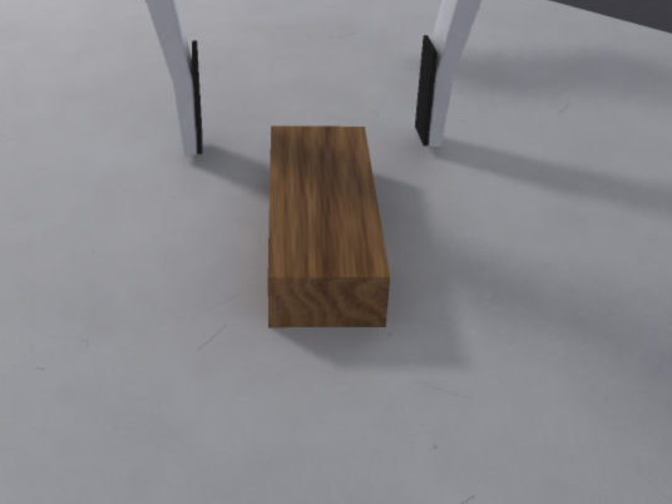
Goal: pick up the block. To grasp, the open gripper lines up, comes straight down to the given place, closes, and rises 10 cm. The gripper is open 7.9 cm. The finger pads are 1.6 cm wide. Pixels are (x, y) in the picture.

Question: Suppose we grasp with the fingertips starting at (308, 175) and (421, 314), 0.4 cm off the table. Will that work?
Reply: No.
